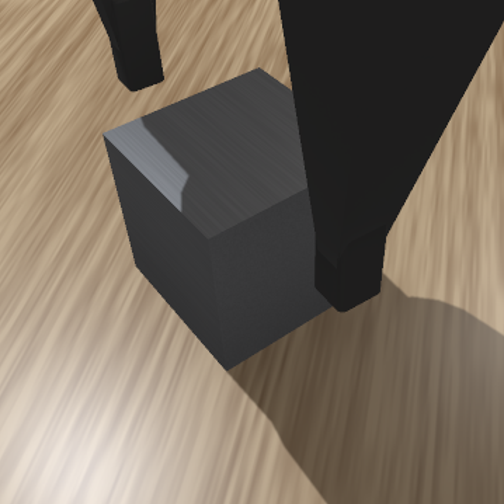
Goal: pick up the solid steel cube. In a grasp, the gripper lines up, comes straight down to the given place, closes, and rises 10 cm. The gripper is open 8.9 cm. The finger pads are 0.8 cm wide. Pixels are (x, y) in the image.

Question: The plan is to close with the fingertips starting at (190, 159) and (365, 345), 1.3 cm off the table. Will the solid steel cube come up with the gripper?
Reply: Yes.
